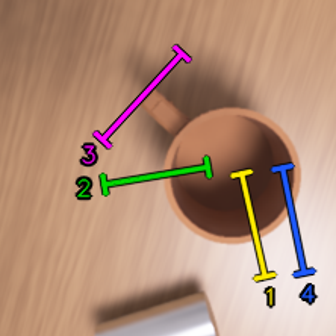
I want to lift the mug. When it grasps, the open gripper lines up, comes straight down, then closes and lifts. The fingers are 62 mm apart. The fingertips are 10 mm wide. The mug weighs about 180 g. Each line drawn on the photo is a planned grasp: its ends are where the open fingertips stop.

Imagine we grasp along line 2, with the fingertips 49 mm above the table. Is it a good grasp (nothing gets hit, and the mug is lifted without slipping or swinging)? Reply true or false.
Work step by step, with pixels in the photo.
Open fingertips: (104, 184) and (207, 167)
Way in: clear.
The fingers overlap it by 31 mm from their tips.
Width at the pads: 4 mm
Once gripped, the pads press on it head-on.
Weight: about 180 g
Center of mass: (219, 160), 30 mm horizontally from the middle of where it's gripped
The pads can hold that.
Answer: true
